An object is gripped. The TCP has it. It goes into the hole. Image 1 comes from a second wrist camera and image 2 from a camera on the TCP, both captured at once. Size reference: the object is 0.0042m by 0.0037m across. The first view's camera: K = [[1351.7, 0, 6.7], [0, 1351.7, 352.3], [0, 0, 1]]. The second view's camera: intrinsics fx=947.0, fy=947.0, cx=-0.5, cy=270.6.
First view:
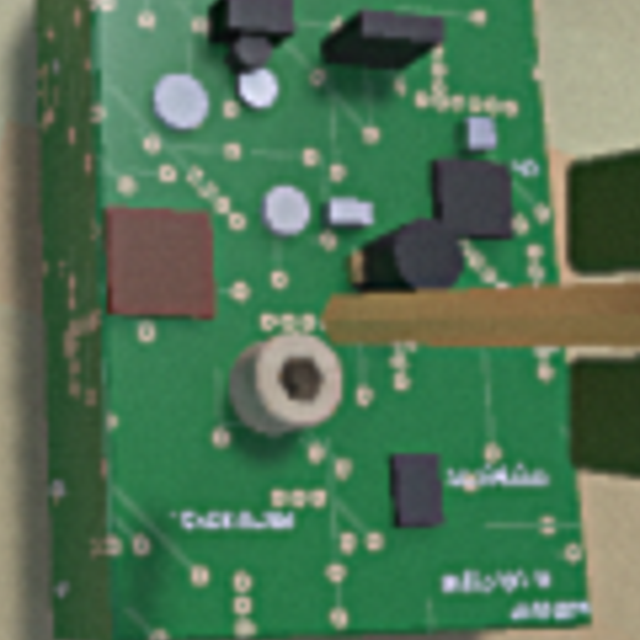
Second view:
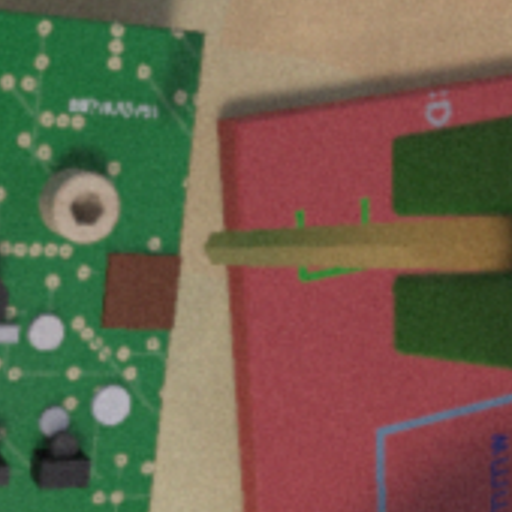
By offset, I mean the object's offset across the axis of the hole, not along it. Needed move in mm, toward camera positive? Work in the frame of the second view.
7.7 mm

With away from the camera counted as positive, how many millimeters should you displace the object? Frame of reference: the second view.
-7.7 mm

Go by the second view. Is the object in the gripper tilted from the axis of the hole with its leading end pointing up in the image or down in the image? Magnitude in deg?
Down, 10°

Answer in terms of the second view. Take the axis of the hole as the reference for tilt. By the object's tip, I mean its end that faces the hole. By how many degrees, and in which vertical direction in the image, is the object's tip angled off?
10° down

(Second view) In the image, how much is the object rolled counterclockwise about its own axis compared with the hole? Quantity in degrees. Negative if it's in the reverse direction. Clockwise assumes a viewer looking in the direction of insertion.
+3
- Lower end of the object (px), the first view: [342, 319]
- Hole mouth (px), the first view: [301, 378]
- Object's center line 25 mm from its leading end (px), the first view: [559, 315]
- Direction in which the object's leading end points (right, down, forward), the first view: [-0.28, -0.01, 0.96]
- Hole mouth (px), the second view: [87, 208]
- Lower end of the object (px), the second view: [218, 248]
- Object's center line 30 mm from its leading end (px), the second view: [408, 244]
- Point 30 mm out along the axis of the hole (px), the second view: [197, 249]
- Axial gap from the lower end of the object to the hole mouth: 0.0207 m
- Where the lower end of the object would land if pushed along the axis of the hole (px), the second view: [141, 221]
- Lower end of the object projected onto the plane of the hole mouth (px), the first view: [226, 362]
